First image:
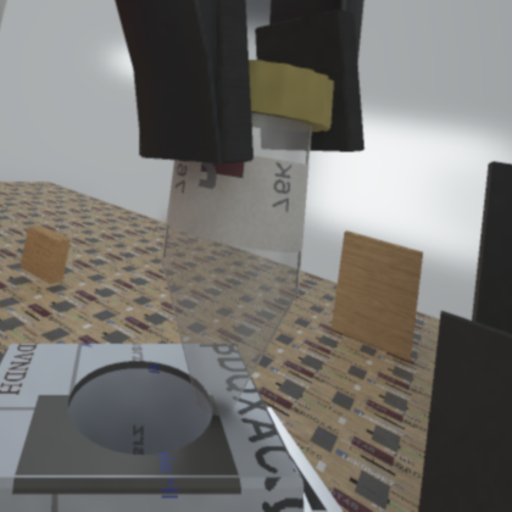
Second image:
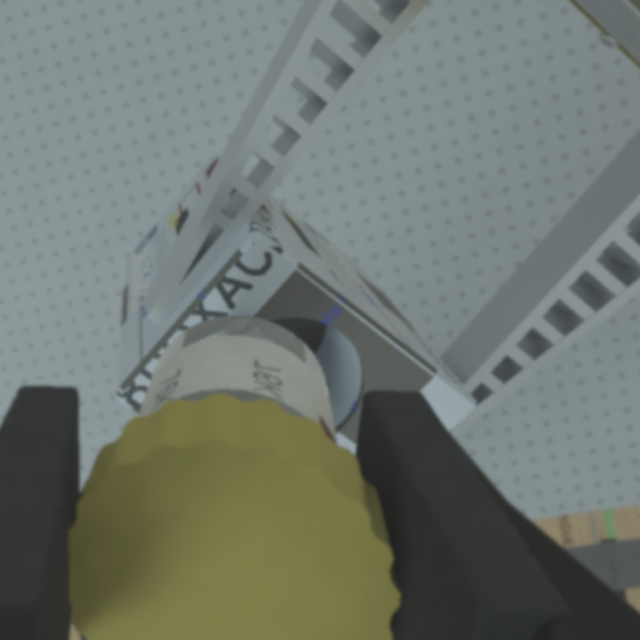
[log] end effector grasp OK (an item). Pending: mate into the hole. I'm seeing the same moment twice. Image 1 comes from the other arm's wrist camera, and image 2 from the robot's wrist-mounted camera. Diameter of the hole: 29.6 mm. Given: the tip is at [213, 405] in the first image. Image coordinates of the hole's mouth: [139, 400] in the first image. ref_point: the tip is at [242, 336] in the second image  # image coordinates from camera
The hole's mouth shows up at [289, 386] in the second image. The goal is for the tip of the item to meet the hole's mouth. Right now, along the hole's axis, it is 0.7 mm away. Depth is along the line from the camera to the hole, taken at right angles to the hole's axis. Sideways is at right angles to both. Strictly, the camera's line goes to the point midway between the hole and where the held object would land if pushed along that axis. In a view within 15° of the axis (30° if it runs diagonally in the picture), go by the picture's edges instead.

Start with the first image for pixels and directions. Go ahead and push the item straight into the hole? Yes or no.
No. Tilt the item's back end 8° left and 5° closer to the camera, pivoting on its tip. Move the item 15 mm left and 1 mm farther from the camera. Then guide it straight in.
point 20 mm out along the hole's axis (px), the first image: [139, 299]
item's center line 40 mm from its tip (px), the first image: [235, 201]
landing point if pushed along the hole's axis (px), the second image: [242, 334]
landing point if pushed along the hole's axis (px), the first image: [213, 409]
